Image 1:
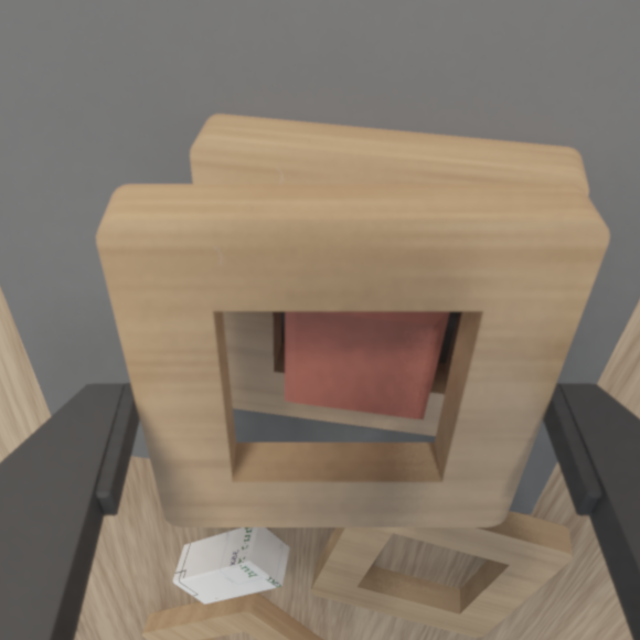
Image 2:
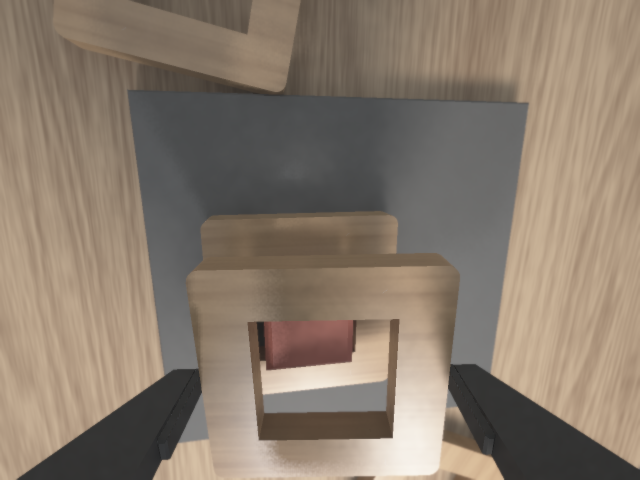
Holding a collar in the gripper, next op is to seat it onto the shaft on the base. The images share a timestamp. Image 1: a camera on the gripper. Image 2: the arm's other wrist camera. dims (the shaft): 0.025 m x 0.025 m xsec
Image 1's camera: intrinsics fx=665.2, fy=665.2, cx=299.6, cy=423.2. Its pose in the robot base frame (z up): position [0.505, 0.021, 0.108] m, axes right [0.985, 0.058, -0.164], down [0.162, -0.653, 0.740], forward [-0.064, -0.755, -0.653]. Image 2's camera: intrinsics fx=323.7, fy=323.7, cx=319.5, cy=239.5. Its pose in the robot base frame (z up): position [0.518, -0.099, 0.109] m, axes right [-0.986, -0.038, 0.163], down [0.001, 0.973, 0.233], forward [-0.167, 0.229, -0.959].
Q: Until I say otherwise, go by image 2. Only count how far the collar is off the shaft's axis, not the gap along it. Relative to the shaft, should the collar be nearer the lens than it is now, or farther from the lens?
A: Nearer
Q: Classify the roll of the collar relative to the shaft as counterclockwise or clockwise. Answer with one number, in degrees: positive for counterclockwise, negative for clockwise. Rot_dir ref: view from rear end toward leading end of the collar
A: 1
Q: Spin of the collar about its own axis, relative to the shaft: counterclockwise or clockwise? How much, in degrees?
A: Counterclockwise, 1 degree
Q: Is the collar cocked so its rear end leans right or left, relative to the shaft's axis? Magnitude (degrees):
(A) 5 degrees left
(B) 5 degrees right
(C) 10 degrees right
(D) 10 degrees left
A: D
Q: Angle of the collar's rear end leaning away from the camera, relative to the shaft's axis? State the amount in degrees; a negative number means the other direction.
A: 1
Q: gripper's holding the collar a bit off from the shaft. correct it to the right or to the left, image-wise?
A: to the left
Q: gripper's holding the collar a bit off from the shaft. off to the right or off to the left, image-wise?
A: to the right
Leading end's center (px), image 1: [339, 367]
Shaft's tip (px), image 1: [358, 367]
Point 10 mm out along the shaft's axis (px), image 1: [351, 412]
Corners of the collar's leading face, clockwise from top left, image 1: [106, 183], [593, 183], [492, 487], [173, 487]
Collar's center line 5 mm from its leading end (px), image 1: [340, 389]
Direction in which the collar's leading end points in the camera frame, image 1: [0.00, -0.72, 0.70]
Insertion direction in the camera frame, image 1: [0.16, -0.74, 0.65]
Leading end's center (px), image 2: [324, 360]
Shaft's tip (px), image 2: [310, 330]
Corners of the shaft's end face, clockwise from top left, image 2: [270, 297], [348, 292], [347, 360], [273, 368]
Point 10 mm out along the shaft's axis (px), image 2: [316, 351]
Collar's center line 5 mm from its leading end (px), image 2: [324, 373]
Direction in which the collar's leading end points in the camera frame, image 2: [0.00, -0.28, 0.96]
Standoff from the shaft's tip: 6.1 mm
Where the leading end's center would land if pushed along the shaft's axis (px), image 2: [320, 347]
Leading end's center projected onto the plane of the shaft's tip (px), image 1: [344, 340]
